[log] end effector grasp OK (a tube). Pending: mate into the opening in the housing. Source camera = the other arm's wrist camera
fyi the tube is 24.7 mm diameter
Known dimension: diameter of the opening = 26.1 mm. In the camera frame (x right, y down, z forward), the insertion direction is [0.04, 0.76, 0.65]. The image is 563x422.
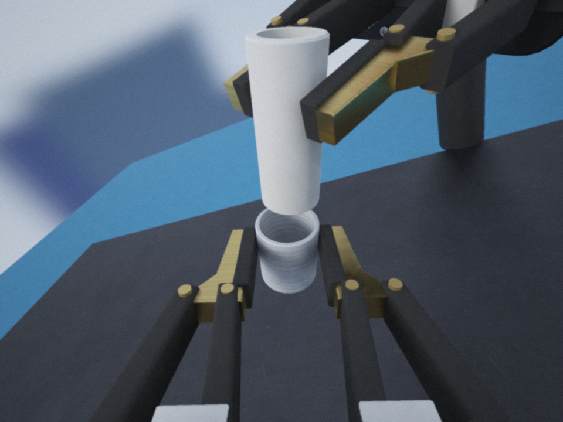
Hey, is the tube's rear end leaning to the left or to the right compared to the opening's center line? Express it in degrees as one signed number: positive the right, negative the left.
0.0

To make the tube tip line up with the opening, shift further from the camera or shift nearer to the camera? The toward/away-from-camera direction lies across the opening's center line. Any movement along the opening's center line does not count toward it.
Nearer

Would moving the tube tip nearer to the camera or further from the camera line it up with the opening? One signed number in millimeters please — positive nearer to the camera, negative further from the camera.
1.8
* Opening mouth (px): [287, 222]
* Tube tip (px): [290, 196]
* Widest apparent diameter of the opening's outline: 56 px
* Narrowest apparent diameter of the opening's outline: 38 px
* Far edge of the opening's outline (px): [286, 204]
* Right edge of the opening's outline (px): [315, 221]
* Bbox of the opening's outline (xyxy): [259, 204, 315, 243]
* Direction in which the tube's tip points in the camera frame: [0.04, 0.76, 0.65]
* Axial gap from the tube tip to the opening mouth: 13.8 mm
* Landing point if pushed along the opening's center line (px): [291, 219]
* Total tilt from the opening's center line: 0.0 deg
